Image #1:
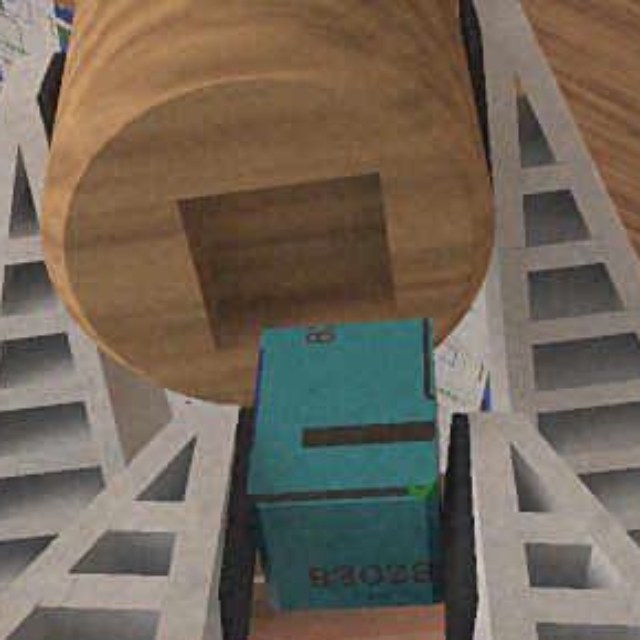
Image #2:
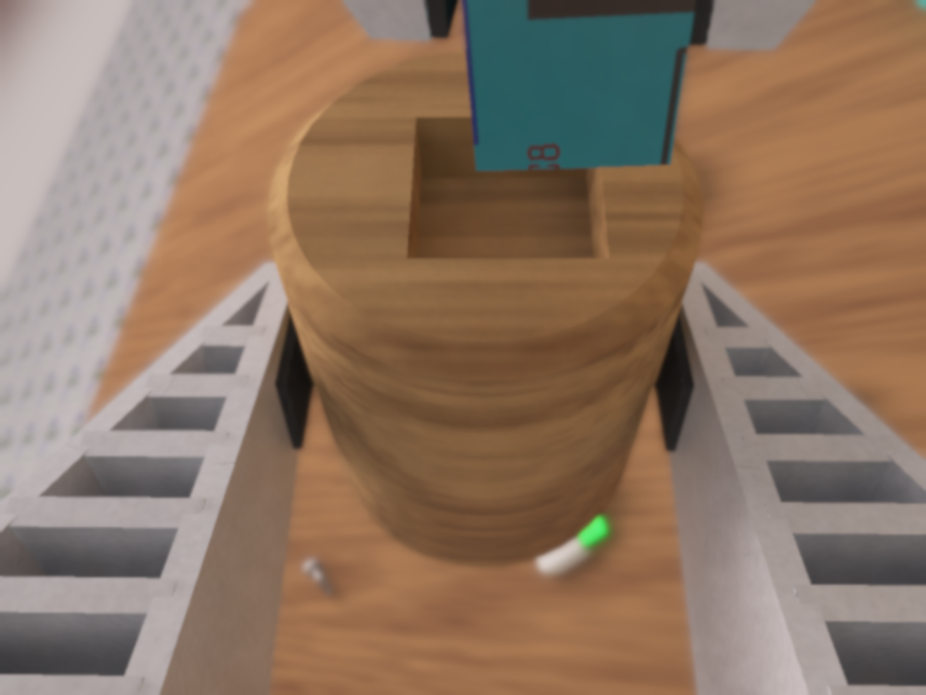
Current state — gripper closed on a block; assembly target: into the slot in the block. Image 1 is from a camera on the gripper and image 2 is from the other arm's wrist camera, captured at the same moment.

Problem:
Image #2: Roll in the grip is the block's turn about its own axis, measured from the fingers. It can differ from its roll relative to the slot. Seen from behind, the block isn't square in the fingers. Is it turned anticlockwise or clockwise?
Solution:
anticlockwise
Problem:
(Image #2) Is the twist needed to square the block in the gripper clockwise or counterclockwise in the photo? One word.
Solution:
clockwise
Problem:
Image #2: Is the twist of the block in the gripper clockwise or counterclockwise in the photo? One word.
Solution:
counterclockwise
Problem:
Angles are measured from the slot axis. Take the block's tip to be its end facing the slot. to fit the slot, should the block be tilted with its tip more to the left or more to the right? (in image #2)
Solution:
left
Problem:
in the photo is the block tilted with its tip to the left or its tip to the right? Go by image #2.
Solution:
right
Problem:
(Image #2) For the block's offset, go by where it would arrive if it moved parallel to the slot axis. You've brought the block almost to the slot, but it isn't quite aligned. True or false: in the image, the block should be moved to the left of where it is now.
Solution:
True
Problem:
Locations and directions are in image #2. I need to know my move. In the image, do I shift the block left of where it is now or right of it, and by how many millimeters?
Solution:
Left of it, 5 mm
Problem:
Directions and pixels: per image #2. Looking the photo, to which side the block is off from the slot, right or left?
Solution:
Right
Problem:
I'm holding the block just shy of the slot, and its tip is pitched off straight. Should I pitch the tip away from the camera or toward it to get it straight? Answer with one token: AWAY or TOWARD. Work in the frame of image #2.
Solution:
AWAY
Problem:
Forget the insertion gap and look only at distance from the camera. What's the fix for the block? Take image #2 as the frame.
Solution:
Move it away from the camera.
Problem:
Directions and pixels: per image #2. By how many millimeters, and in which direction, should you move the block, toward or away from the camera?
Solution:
3 mm away from the camera
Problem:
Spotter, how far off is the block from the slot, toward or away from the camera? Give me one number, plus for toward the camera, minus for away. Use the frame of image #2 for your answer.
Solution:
+3 mm
